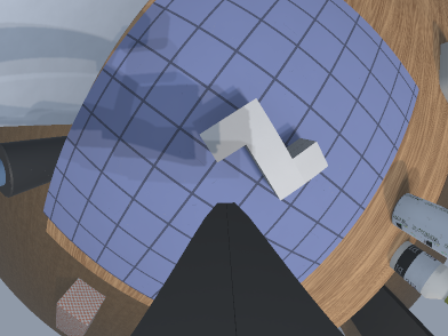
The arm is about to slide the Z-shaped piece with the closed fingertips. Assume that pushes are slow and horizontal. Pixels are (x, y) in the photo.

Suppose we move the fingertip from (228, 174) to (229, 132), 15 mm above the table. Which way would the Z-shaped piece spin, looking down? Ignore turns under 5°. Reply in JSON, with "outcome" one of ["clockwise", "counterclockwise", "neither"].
{"outcome": "clockwise"}
